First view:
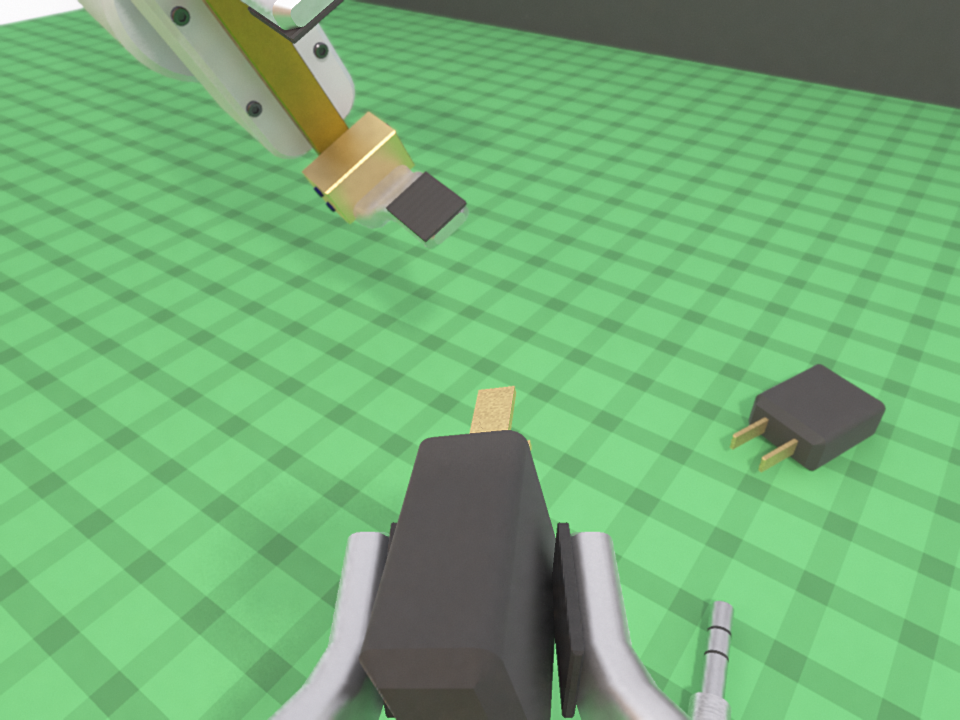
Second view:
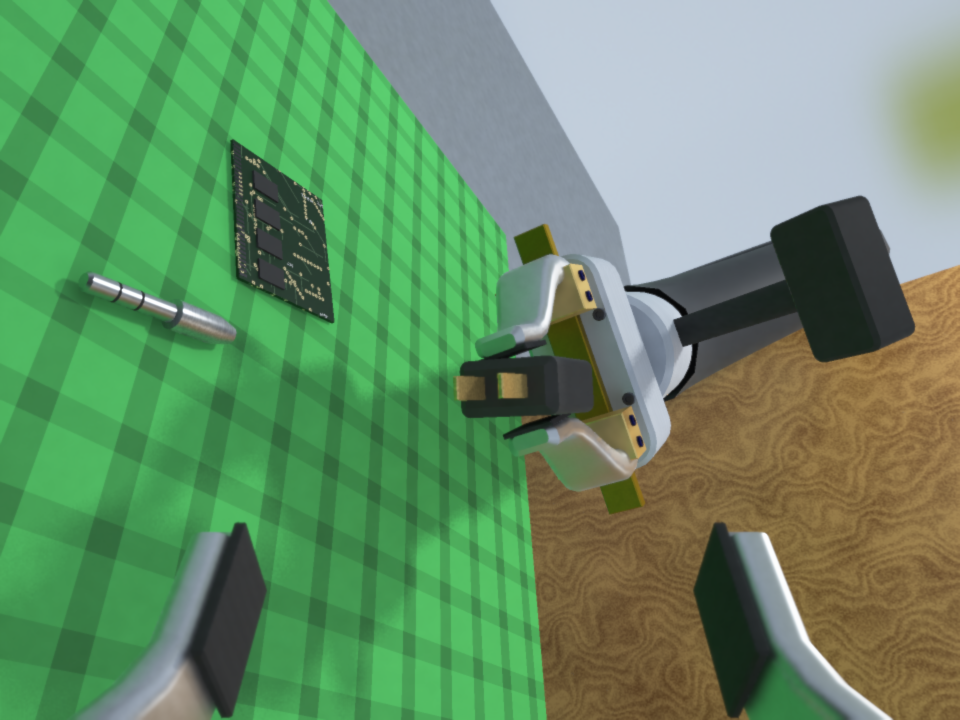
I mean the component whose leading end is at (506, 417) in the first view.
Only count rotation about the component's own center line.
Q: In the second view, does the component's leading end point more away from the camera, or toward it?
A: toward

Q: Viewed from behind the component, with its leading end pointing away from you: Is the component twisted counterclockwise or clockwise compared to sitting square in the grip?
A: counterclockwise

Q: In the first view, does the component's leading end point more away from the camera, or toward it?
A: away
